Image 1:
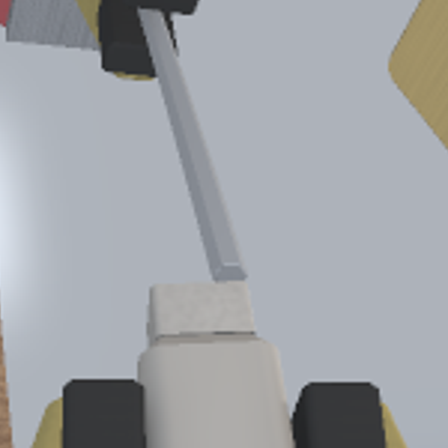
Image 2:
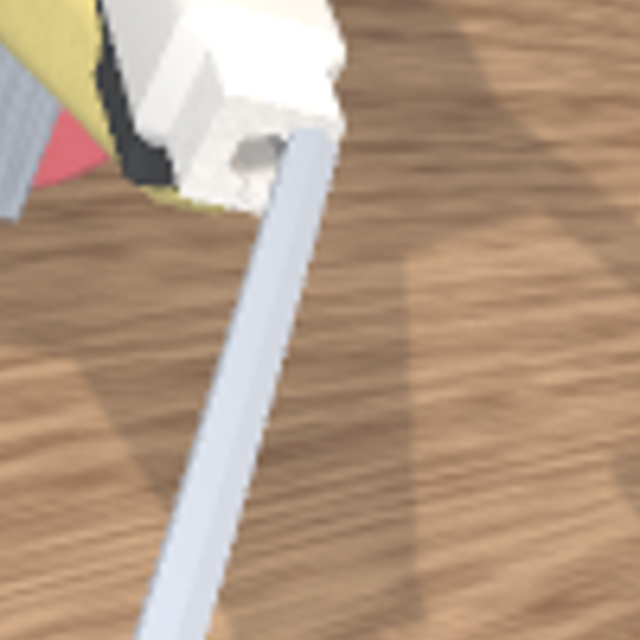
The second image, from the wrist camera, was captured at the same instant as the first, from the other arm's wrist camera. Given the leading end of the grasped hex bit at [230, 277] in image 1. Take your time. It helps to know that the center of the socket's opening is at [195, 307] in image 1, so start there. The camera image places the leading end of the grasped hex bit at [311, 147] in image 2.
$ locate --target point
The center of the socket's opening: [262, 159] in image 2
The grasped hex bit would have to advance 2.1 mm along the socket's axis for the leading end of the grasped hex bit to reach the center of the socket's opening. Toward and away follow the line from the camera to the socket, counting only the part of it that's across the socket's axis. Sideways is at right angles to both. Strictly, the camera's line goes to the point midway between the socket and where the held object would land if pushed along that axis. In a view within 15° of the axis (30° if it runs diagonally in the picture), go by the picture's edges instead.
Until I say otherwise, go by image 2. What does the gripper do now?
Swing the grasped hex bit's tail end 17° to the right and 13° away from the viewer, pivoting on its tip. Shift the grasped hex bit 2.8 mm to the left and 1.7 mm away from the viewer. Then slide it straight in.
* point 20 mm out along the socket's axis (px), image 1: [170, 129]
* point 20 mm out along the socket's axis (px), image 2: [335, 410]
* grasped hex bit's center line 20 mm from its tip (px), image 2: [252, 353]
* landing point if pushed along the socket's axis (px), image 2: [303, 124]
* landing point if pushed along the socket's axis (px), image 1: [233, 297]
